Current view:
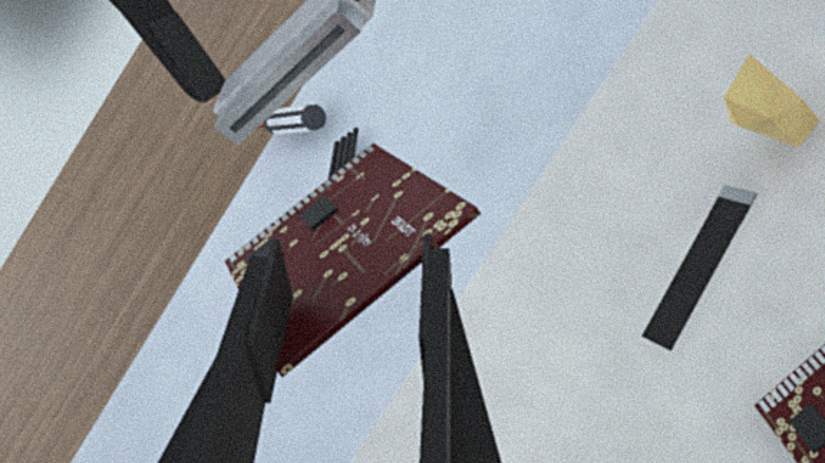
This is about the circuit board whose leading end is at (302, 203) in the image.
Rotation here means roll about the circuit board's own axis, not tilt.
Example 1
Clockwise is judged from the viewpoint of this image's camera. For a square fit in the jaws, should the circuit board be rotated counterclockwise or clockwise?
clockwise
